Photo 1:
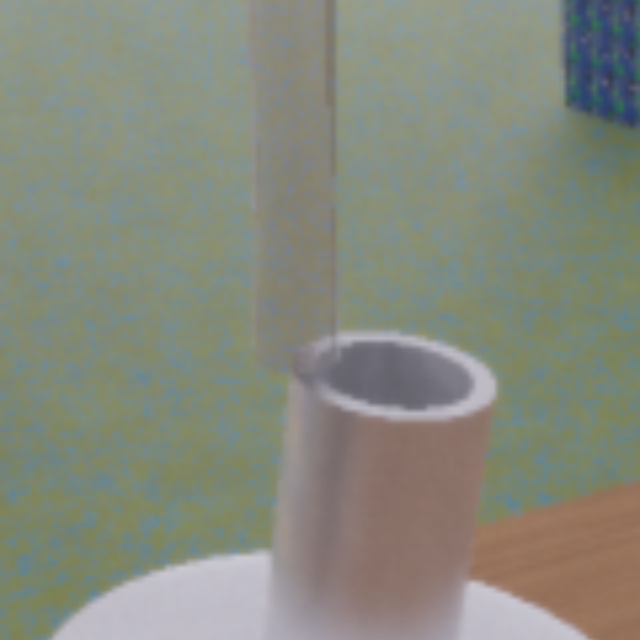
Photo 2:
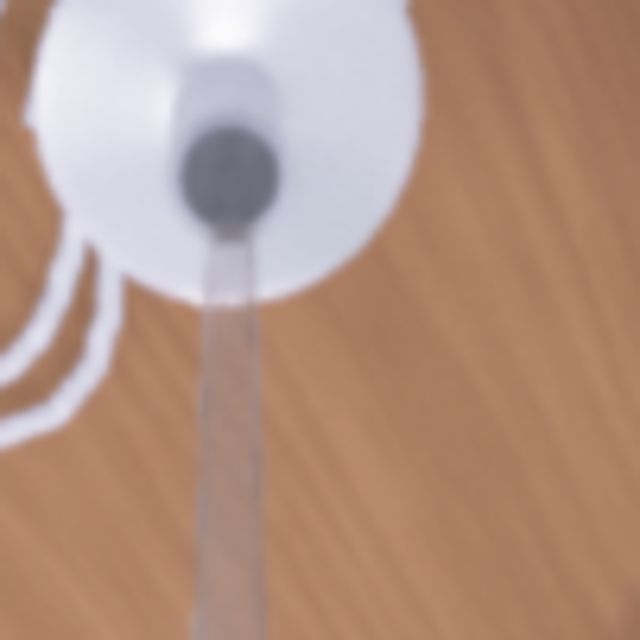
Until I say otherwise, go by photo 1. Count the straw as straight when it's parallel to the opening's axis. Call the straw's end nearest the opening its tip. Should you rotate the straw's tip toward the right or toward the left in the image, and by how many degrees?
Toward the left, 7°
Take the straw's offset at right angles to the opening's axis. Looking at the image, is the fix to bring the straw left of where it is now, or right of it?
The fix is to bring it right.
